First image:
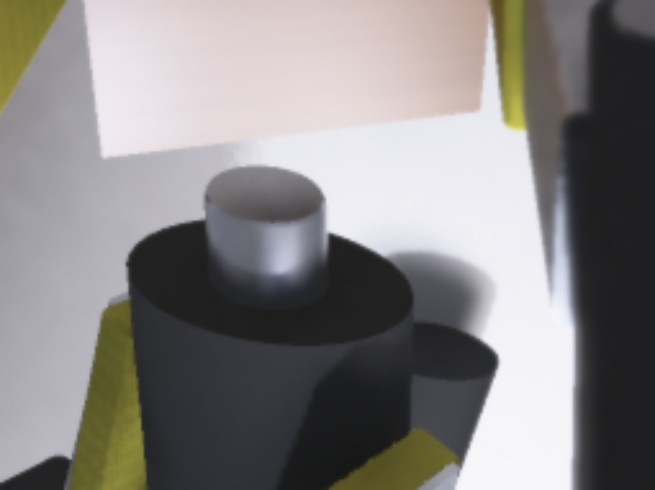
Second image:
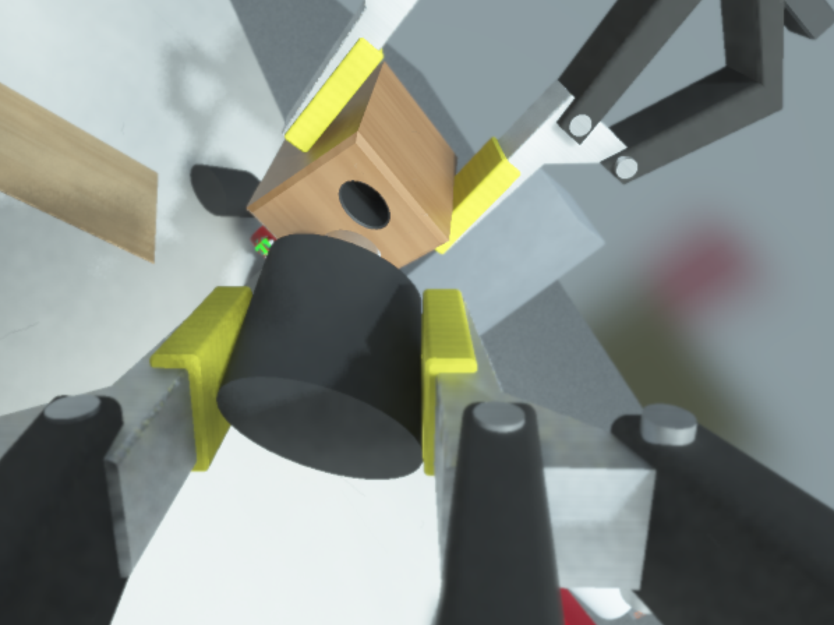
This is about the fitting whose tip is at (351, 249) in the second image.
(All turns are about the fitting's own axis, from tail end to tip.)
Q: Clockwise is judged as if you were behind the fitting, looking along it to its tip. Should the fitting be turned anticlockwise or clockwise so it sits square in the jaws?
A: anticlockwise

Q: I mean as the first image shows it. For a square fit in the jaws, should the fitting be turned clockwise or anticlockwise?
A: clockwise

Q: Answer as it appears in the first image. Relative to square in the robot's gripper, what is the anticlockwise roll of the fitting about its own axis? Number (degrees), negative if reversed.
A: 28

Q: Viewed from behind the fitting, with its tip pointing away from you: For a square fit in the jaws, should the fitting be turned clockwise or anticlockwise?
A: anticlockwise
